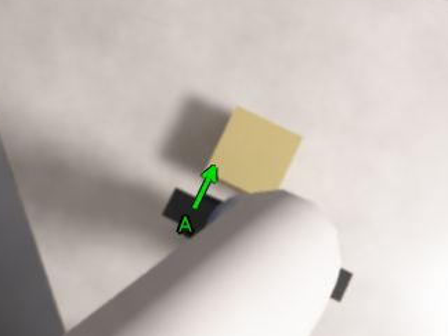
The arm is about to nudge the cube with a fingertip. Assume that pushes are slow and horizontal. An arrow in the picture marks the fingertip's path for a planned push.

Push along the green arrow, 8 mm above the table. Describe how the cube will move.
It slides, and turns clockwise by about 10° (seen from above).
